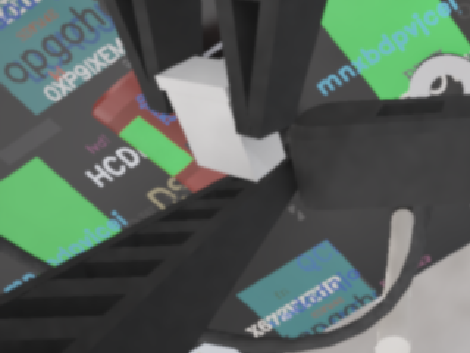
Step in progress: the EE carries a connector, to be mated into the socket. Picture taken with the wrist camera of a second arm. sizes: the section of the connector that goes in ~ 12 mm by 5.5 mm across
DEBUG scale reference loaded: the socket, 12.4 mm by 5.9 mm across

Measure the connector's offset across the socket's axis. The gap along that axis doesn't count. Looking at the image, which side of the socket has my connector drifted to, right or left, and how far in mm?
Left, 28 mm
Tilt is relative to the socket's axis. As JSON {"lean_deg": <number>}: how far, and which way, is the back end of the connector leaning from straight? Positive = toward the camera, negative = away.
{"lean_deg": 10}
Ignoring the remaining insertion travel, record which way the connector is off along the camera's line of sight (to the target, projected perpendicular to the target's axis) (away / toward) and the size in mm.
Toward, 11 mm
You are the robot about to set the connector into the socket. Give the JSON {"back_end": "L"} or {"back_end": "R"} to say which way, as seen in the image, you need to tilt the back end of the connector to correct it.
{"back_end": "R"}
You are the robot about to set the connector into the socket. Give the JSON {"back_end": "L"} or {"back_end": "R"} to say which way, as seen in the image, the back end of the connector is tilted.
{"back_end": "L"}
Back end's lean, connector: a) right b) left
b
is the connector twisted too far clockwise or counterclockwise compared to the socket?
clockwise
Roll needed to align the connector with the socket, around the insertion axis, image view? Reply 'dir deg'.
ccw 22
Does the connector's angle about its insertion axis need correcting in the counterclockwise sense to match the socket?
Yes.
